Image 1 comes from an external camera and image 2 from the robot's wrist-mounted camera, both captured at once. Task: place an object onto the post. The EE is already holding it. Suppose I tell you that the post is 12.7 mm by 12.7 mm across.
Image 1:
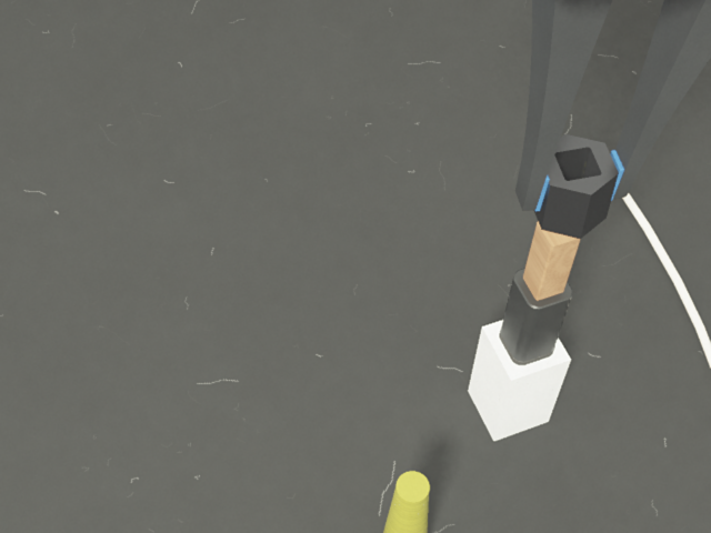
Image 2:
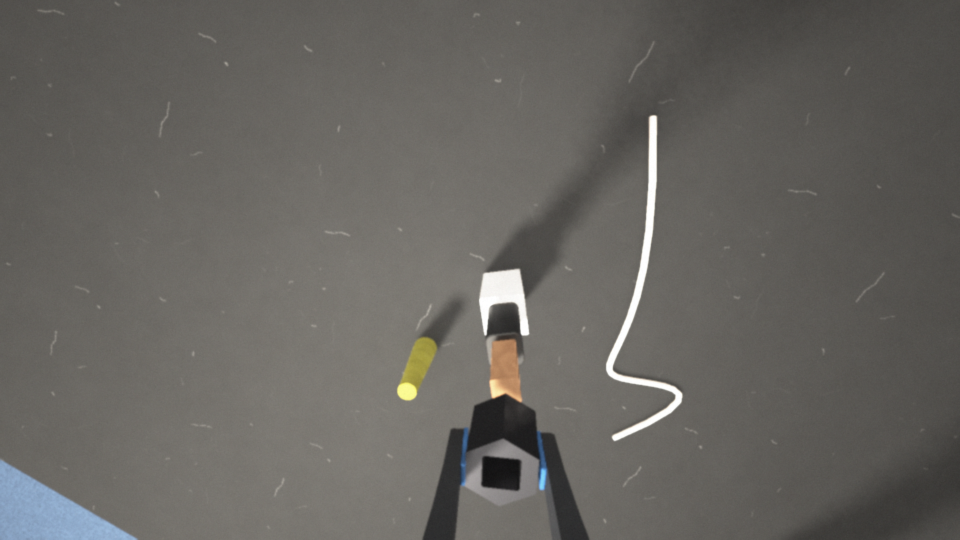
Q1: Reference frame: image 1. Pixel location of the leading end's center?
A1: (567, 209)

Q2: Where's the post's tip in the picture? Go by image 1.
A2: (559, 229)

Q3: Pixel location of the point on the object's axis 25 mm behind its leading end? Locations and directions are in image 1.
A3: (577, 164)

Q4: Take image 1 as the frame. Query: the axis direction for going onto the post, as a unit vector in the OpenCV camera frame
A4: [-0.02, 0.58, 0.82]

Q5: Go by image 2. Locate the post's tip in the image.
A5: (505, 391)

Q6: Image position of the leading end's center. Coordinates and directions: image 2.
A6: (503, 422)

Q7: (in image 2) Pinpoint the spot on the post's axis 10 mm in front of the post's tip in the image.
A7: (506, 405)

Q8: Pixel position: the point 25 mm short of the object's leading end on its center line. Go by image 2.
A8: (501, 473)

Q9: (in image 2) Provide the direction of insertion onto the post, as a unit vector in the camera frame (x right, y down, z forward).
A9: [0.06, -0.28, 0.96]

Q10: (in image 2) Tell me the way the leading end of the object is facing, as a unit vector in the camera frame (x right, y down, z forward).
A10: [0.10, -0.27, 0.96]

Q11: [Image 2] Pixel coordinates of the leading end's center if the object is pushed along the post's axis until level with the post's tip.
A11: (503, 397)

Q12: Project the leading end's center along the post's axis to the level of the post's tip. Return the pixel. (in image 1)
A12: (559, 236)

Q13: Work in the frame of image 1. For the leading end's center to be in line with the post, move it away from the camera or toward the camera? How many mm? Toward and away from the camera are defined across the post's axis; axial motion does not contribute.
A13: Away, 3.3 mm

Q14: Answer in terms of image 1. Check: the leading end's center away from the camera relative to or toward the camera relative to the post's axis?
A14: Toward

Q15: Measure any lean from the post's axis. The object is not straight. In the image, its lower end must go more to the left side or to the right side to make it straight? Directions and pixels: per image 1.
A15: left

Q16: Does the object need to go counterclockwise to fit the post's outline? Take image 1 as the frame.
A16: Yes

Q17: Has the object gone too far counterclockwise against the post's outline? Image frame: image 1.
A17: No

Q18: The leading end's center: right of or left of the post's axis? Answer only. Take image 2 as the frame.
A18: Left
